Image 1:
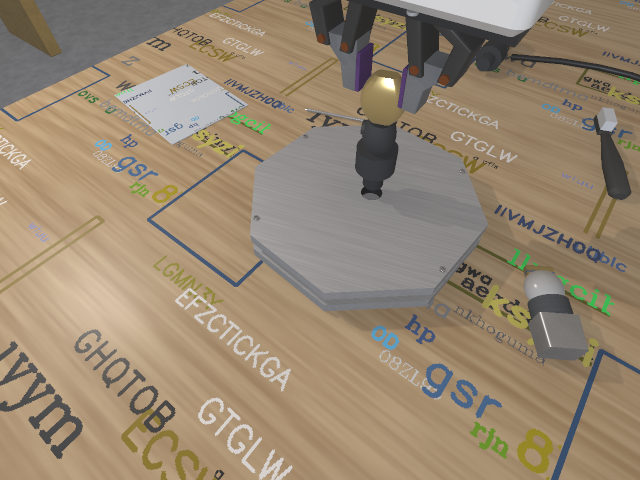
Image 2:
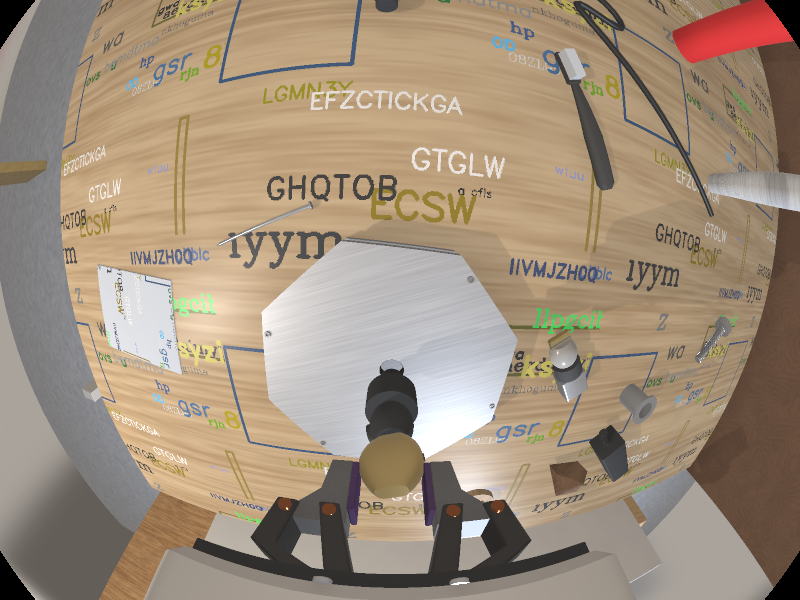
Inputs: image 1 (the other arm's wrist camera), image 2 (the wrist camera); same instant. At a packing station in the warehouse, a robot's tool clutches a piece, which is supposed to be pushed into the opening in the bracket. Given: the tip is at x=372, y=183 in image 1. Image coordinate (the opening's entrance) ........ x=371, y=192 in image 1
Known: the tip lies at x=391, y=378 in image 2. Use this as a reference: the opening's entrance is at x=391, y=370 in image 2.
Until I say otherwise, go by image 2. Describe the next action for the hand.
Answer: It's lined up and straight, so guide it straight in.
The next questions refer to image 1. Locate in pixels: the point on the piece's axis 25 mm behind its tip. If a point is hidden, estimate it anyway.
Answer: x=376, y=155
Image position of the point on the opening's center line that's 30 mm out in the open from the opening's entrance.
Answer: x=375, y=159
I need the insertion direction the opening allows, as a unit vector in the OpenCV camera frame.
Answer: [0.01, 0.61, 0.79]
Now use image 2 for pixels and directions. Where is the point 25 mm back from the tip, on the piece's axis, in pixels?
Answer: x=391, y=404
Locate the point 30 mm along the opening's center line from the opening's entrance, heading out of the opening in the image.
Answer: x=391, y=400
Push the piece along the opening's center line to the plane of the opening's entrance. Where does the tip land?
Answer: x=391, y=370
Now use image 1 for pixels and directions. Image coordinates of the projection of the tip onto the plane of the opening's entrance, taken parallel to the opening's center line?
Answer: x=371, y=192
